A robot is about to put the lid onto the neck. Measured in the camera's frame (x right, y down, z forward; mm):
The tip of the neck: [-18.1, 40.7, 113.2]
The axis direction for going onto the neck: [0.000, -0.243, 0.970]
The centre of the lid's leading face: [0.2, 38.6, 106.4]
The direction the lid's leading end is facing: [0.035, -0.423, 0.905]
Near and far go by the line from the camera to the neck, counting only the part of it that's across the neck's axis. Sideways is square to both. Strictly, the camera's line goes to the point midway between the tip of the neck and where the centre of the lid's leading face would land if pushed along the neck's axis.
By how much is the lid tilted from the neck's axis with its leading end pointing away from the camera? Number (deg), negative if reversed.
-11.2
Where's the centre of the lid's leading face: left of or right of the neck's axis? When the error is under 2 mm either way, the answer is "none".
right
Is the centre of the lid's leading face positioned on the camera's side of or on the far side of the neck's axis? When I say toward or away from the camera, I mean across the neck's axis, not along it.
camera's side
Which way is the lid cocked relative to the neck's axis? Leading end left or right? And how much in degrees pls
0.5° right
